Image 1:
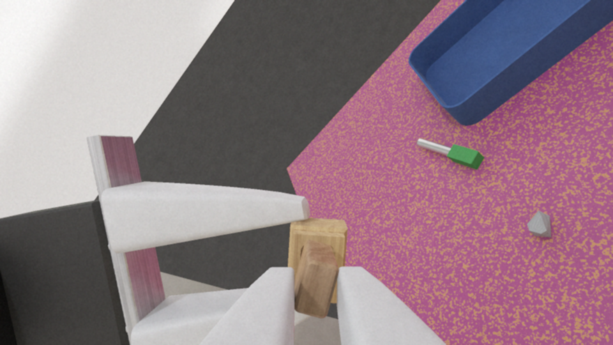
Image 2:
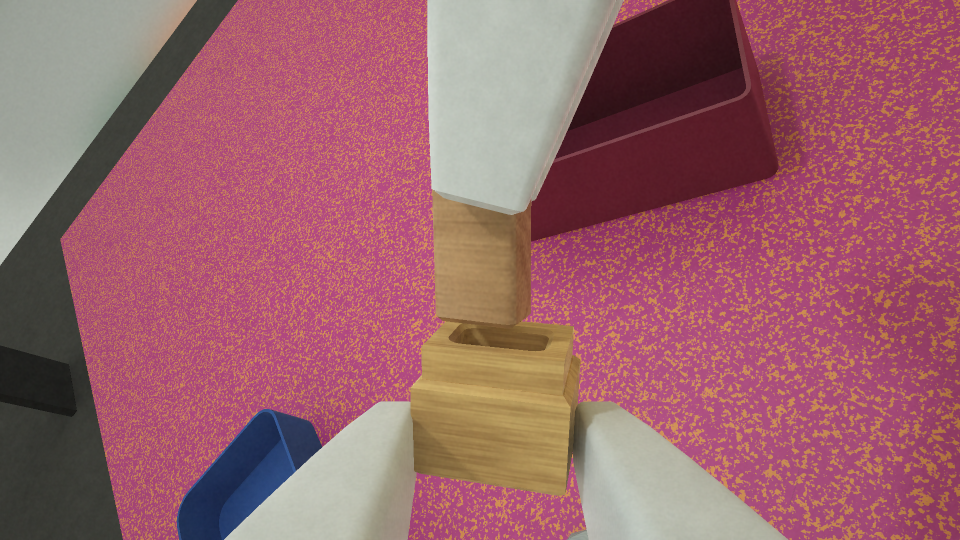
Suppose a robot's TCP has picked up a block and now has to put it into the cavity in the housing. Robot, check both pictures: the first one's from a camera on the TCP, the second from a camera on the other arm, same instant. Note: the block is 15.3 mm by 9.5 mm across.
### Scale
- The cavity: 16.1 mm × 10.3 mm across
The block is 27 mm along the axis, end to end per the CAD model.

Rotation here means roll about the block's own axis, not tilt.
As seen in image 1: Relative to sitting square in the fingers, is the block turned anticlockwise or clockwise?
clockwise

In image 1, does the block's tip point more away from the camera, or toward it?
away

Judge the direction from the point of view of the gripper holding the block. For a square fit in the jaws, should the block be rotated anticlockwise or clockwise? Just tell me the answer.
anticlockwise
